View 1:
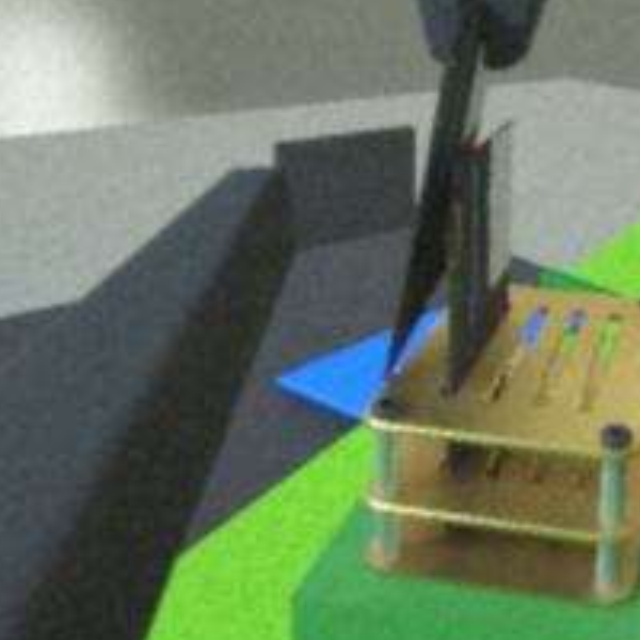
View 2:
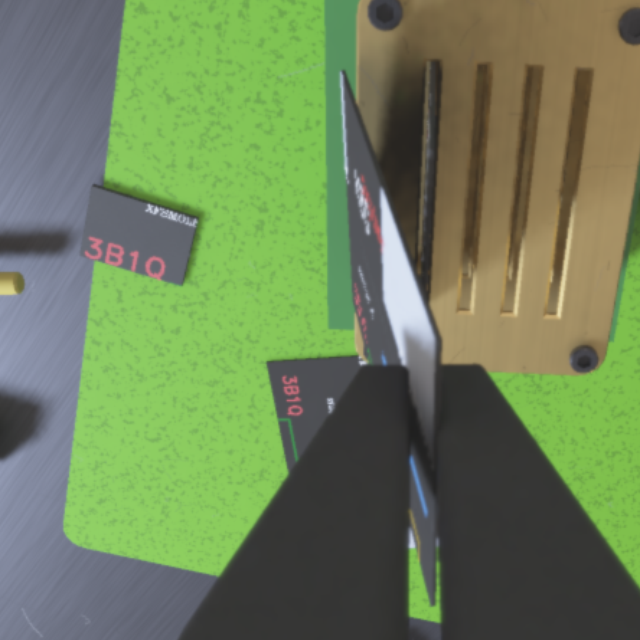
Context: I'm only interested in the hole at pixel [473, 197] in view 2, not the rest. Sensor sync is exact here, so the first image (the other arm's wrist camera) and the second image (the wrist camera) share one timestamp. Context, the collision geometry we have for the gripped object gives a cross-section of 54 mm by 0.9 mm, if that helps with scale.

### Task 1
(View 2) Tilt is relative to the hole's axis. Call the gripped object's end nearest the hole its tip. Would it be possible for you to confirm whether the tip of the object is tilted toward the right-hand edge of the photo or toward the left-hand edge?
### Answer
It is tilted toward the left-hand edge.
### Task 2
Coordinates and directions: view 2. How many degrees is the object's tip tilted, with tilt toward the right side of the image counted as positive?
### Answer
-13°
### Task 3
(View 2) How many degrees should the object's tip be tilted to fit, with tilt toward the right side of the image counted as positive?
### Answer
13°
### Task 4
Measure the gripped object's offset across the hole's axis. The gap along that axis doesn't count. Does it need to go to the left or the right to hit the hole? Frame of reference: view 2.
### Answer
right
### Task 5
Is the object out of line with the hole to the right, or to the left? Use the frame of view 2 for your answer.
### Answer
left
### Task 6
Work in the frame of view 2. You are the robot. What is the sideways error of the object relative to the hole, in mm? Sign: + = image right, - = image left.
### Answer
-26.4 mm
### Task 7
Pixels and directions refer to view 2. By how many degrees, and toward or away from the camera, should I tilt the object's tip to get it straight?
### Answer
8 degrees, away from the camera.
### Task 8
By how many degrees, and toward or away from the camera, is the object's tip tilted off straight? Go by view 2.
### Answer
8 degrees, toward the camera.
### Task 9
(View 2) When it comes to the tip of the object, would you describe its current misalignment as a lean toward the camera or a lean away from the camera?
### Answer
Toward
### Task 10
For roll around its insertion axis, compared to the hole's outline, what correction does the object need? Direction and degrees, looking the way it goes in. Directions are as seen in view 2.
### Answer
Clockwise 3°
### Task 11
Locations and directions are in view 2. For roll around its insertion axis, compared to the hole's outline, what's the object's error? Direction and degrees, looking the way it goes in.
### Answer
Counterclockwise 3°
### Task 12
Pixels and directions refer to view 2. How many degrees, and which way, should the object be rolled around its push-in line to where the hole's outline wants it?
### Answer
3° clockwise.
